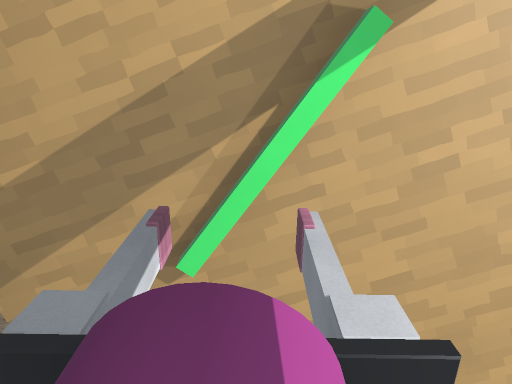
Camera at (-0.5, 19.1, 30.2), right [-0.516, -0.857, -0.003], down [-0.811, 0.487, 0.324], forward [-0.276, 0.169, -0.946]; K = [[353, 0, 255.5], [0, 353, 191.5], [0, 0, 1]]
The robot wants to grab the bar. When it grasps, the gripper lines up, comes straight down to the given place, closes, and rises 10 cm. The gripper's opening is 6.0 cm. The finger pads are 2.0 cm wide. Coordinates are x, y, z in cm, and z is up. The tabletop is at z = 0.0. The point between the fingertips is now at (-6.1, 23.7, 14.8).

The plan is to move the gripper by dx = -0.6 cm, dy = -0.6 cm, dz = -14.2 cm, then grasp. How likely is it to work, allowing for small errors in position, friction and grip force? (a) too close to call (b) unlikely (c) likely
a

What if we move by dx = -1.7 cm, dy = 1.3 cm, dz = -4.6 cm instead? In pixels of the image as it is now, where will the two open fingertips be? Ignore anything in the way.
(187, 227) and (283, 229)

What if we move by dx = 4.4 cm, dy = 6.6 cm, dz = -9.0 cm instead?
(88, 171) and (172, 172)

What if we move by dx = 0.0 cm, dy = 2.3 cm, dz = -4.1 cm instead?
(155, 217) and (256, 218)

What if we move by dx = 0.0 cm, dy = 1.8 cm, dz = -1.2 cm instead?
(148, 233) and (264, 235)

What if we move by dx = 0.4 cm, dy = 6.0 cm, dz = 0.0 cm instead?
(69, 278) and (188, 280)

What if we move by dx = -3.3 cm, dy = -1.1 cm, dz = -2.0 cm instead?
(229, 249) and (337, 251)

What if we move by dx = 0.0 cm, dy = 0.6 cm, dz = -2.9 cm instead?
(174, 211) and (281, 212)

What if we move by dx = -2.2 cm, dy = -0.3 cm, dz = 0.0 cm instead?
(200, 260) and (322, 262)
